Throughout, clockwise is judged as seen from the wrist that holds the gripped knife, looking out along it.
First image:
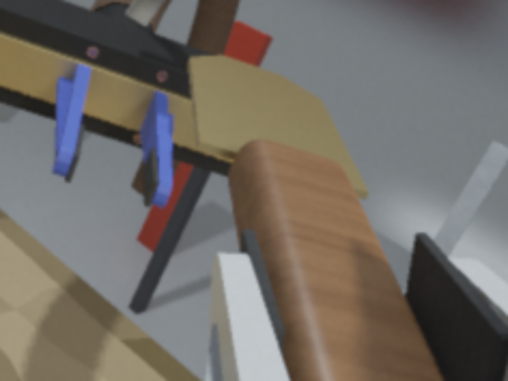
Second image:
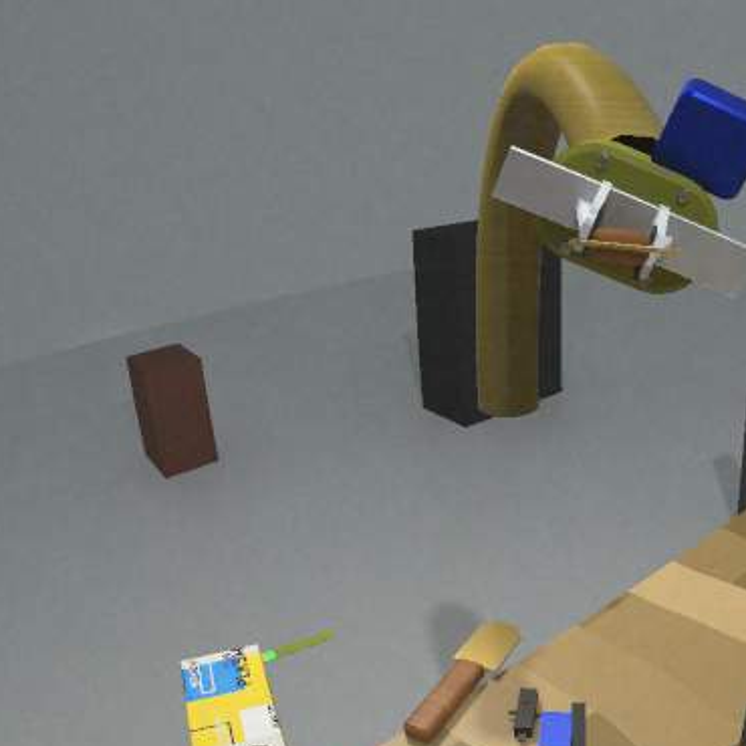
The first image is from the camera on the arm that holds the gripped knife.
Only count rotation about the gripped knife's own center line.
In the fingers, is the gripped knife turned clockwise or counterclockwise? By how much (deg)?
Clockwise, 18 degrees
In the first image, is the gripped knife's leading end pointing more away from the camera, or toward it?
Away
